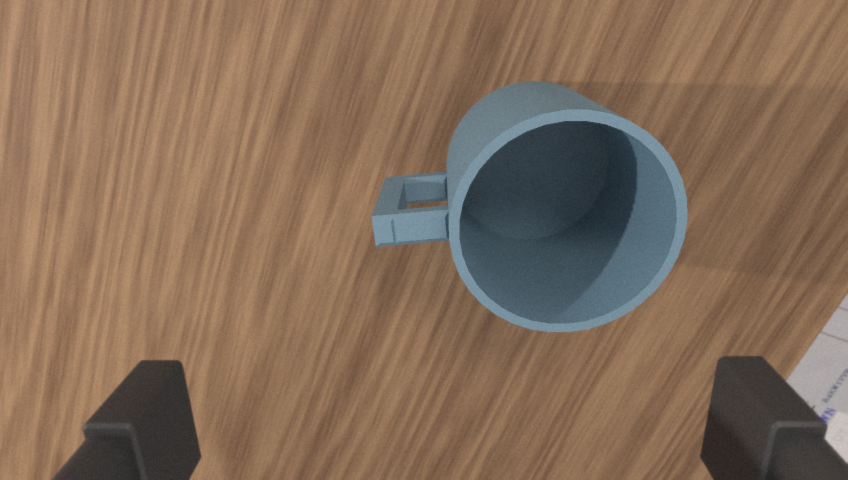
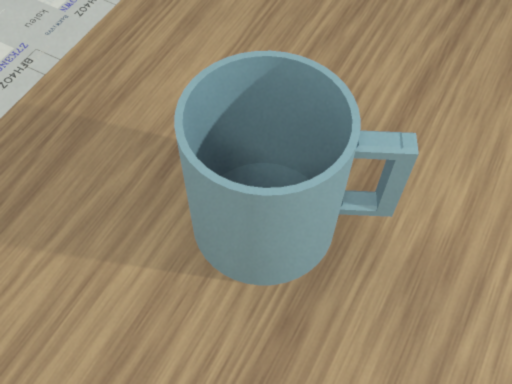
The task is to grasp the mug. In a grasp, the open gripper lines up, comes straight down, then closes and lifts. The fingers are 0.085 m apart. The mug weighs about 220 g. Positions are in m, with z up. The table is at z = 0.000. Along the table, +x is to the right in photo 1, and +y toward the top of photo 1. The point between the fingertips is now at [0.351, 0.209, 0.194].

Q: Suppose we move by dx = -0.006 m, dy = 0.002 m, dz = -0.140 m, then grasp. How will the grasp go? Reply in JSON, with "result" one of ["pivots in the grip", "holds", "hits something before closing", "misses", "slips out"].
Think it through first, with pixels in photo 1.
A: Open fingertips: [321, 181] and [538, 177]
Their height above the table: 0.054 m
Way in: clear.
The fingers overlap it by 0.036 m from their tips.
Width at the pads: 0.035 m
Once gripped, the pads press on it about 10° from head-on.
Weight: about 220 g
Center of mass: [527, 188], 0.038 m horizontally from the middle of where it's gripped
The pads can hold that.
Answer: {"result": "holds"}
